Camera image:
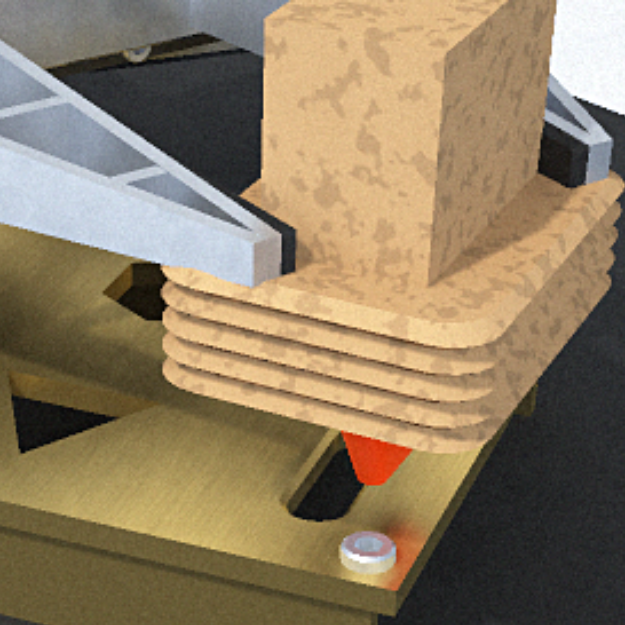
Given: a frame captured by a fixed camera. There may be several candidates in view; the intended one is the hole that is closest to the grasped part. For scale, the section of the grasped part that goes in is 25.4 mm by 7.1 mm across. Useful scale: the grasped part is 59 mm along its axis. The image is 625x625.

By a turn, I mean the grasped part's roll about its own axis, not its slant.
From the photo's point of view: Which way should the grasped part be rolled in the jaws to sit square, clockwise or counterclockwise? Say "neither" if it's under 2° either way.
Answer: clockwise
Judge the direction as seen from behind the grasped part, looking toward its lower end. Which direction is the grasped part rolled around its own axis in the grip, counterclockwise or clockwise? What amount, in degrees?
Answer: 28.1° counterclockwise
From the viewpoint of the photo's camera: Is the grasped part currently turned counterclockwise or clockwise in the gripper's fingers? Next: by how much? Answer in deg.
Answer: 28.1° counterclockwise
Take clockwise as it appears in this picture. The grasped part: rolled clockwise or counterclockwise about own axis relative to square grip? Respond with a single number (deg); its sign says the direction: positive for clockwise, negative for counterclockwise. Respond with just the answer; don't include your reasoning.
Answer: -28.1
